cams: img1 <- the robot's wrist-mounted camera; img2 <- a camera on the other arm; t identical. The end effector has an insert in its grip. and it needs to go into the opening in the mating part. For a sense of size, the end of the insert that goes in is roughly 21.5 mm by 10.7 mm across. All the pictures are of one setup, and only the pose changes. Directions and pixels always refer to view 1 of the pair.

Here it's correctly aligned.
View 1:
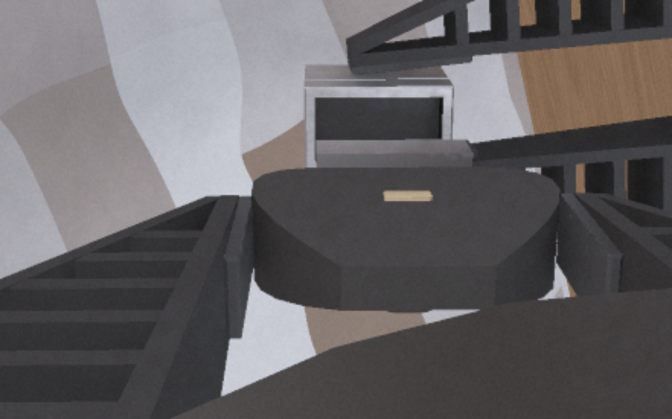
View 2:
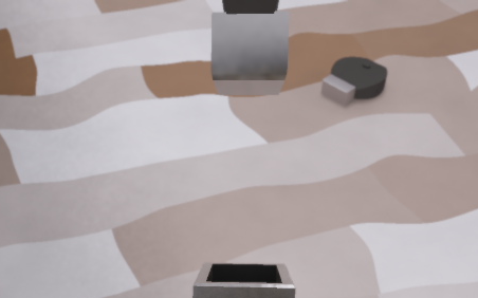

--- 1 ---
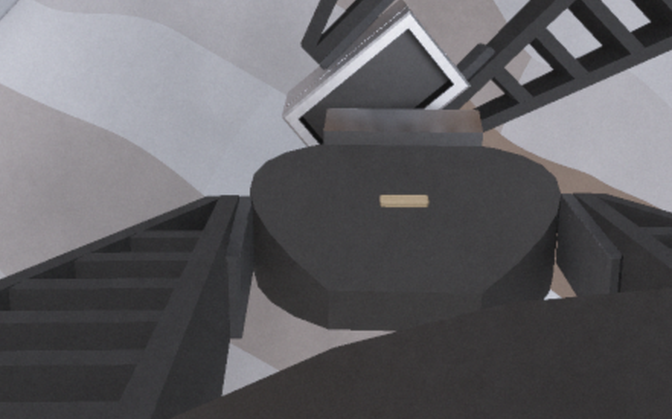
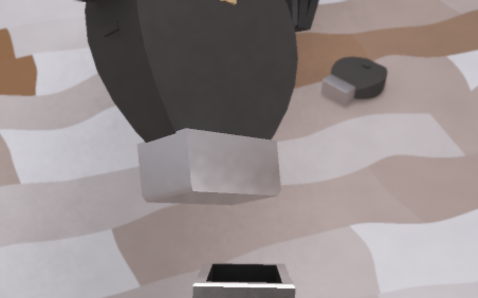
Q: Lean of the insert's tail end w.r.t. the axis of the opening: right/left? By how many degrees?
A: left, 3°
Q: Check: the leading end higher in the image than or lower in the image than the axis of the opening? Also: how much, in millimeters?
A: lower, 3.7 mm

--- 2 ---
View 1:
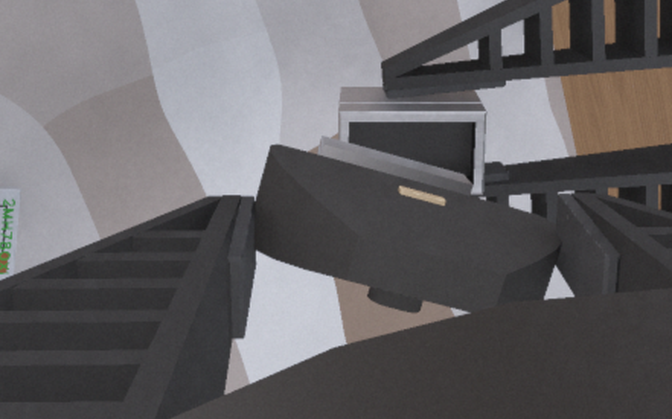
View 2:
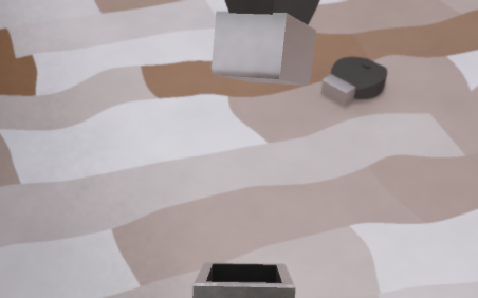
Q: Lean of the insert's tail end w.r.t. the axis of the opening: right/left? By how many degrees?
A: right, 5°
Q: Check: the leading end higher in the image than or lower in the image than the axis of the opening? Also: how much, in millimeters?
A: higher, 2.4 mm
